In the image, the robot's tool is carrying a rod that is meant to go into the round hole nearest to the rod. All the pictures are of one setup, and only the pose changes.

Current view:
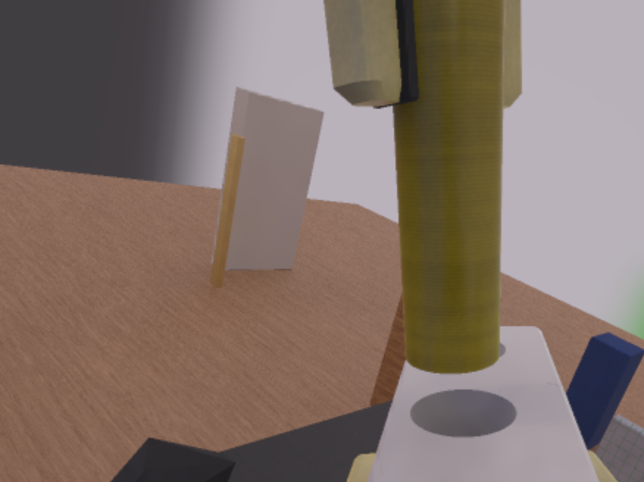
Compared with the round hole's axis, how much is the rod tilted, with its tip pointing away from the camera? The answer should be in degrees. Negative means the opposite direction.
1
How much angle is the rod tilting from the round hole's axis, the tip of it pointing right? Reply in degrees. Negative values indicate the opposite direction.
0
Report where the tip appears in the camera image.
(452,355)
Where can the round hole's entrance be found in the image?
(462,411)
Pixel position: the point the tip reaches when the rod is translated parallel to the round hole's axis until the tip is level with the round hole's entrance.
(453,407)

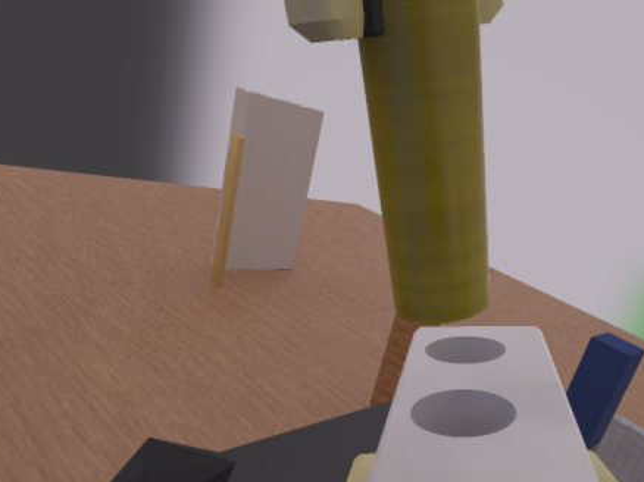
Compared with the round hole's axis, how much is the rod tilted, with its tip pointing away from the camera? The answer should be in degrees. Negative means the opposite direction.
11
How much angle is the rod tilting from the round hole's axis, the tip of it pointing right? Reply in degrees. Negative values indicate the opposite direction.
3
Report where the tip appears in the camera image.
(441,301)
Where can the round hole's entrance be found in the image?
(462,411)
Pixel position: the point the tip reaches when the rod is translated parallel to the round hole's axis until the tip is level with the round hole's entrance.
(444,405)

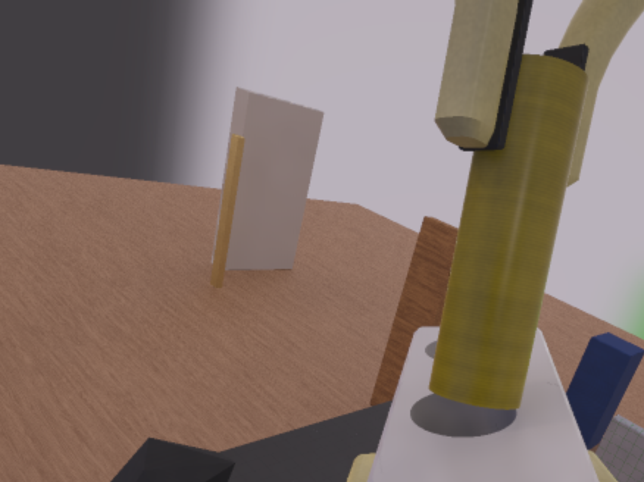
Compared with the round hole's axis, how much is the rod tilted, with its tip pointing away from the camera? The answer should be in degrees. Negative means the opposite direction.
-14
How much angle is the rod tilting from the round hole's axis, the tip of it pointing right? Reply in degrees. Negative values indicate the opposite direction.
-11
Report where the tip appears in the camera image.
(474,396)
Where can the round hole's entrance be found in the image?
(462,411)
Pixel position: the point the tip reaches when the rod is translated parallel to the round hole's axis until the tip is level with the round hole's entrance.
(474,411)

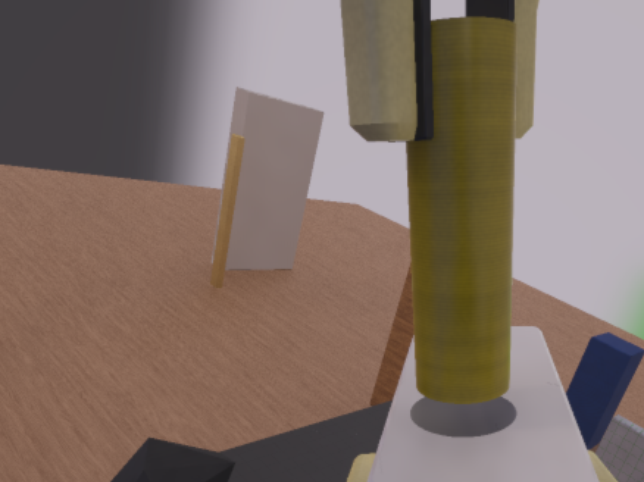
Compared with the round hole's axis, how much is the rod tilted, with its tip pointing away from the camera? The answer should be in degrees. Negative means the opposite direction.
0
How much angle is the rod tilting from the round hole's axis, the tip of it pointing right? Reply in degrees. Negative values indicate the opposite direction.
0
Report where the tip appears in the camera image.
(462,383)
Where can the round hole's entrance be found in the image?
(462,411)
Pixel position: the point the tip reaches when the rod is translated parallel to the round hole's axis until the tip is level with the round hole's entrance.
(462,411)

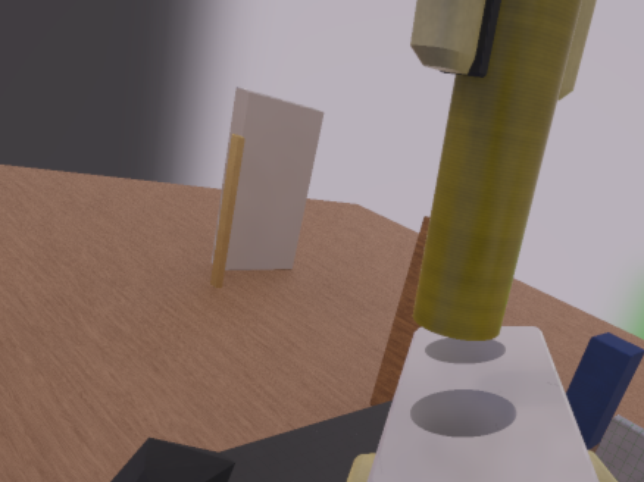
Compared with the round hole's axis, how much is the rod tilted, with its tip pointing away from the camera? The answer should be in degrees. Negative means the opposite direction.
3
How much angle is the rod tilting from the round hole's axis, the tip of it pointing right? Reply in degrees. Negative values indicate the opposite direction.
-12
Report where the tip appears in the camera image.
(456,322)
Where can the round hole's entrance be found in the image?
(462,411)
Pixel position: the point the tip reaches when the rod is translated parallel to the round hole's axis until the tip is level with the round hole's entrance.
(457,391)
